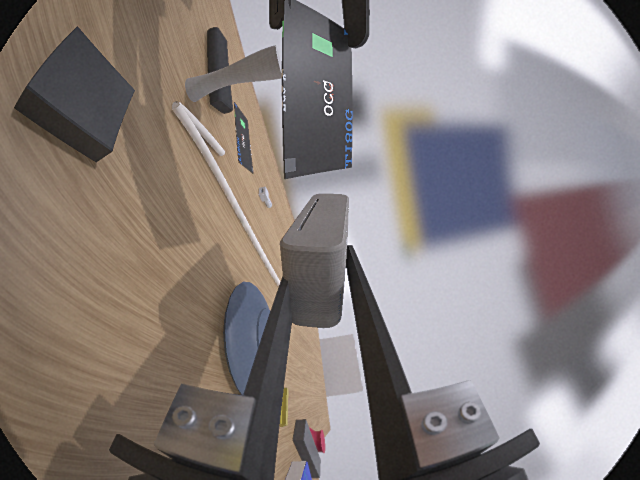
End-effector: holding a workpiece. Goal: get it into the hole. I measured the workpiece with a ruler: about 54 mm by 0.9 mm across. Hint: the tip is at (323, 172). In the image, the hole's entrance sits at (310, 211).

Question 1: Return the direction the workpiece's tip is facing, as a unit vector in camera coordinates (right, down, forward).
[0.01, 0.91, 0.41]

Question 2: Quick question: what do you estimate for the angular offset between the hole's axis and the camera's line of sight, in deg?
73 deg

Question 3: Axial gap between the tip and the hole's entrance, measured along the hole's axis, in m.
0.020 m

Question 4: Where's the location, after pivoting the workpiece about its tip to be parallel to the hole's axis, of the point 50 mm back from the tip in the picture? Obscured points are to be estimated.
(323, 74)

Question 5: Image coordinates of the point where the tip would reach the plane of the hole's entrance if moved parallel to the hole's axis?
(324, 211)

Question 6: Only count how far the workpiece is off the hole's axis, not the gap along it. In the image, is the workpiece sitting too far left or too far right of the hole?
Right

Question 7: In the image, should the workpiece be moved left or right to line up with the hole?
Left

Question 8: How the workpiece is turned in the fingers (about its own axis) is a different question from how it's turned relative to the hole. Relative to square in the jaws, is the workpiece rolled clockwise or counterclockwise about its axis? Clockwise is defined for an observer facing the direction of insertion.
Counterclockwise

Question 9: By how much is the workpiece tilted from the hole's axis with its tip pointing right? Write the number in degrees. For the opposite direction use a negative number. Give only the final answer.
0

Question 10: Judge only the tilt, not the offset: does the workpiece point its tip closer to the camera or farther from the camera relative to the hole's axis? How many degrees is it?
0 deg

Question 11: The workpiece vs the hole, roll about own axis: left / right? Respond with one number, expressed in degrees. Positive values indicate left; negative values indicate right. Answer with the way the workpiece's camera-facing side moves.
30
